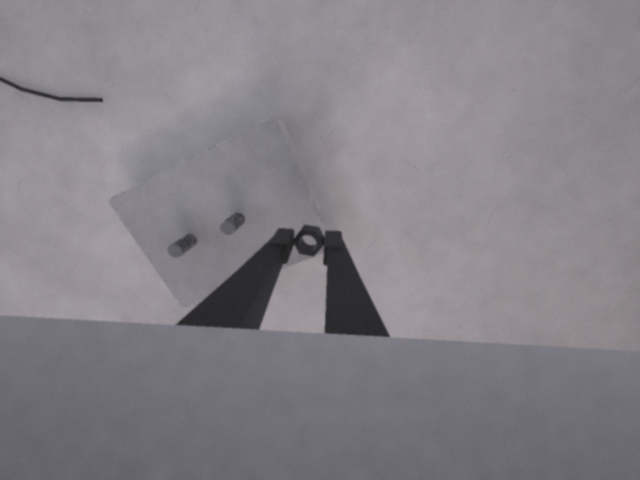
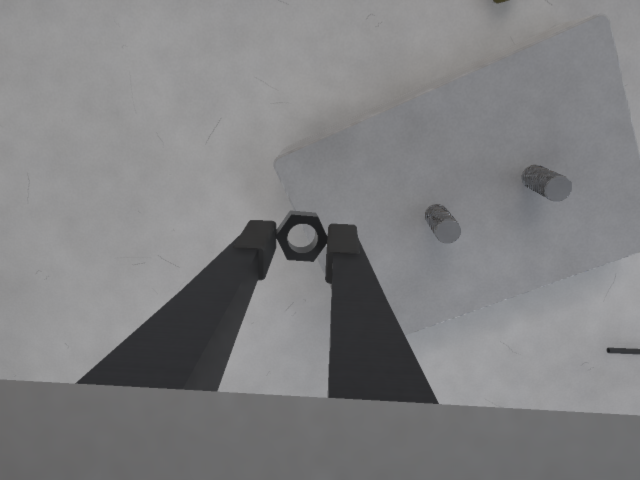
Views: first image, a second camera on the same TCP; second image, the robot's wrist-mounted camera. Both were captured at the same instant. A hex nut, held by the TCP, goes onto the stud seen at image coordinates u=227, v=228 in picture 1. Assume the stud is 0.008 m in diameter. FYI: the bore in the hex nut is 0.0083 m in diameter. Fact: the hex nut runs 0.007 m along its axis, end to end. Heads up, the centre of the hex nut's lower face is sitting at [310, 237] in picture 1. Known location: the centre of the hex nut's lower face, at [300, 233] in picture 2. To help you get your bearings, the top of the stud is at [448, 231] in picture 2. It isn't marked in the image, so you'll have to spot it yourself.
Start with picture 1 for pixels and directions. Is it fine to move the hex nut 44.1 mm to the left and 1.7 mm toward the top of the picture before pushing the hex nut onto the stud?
No. Tilt the hex nut's rear end 9° to the right and 6° toward the top of the picture, pivoting on its leading end. Then make that move, and guide it straight on.
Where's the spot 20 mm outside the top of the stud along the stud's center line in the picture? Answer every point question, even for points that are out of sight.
[211, 241]
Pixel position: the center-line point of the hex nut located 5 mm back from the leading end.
[308, 241]
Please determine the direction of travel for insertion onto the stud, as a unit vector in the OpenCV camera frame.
[0.04, -0.33, 0.94]
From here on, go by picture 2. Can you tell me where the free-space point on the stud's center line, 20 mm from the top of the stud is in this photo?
[465, 255]
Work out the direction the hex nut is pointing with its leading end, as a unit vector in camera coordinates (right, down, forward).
[-0.11, -0.23, 0.97]
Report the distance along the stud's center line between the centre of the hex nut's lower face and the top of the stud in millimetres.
8.0 mm
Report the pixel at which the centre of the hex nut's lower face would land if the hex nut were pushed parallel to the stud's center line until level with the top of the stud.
[302, 224]
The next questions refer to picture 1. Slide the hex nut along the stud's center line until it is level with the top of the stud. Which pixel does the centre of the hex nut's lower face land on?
[312, 232]
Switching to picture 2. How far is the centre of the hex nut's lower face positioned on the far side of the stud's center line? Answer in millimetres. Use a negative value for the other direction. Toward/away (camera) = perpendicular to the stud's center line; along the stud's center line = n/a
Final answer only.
-13.1
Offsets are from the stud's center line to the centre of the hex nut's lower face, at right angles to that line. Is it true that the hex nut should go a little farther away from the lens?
Yes
